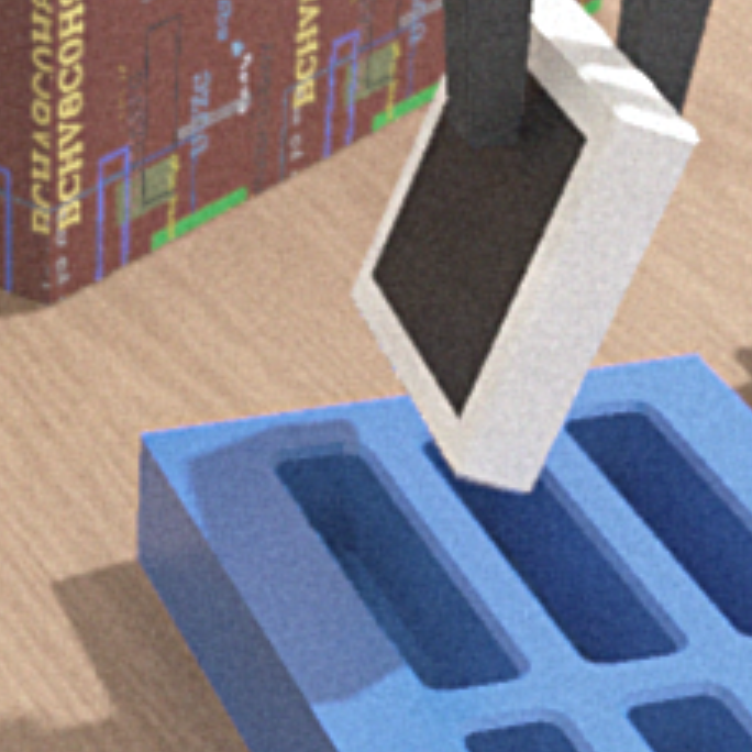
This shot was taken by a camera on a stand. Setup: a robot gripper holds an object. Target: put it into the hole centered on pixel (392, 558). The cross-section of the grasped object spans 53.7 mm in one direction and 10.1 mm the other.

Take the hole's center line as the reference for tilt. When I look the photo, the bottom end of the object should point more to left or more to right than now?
right
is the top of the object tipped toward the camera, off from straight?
no
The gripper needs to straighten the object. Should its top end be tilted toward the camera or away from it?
toward
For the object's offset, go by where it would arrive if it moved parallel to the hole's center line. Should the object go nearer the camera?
Yes
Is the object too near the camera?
No
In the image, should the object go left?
Yes
